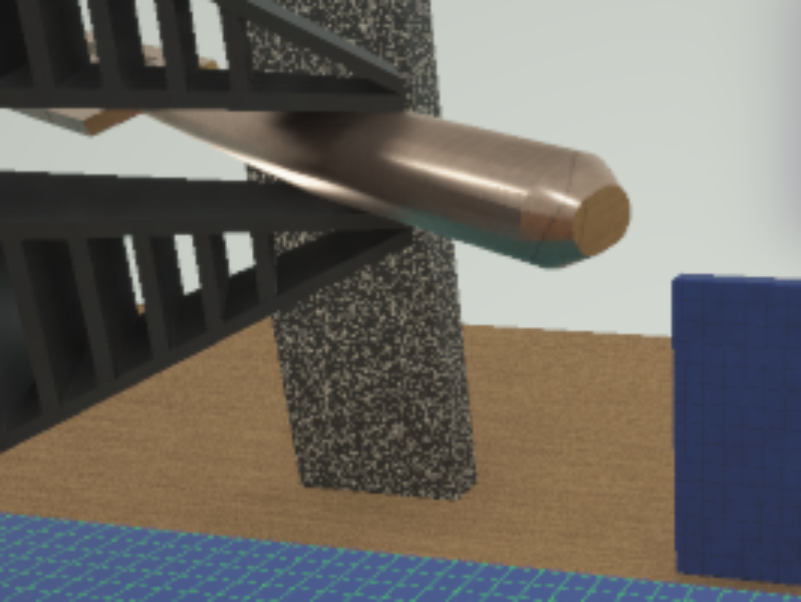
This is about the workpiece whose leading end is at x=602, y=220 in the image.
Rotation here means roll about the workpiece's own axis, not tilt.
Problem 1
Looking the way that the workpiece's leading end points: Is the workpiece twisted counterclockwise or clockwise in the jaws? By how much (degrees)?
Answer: clockwise, 20 degrees
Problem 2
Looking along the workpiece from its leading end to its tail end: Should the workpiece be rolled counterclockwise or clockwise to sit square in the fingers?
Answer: clockwise
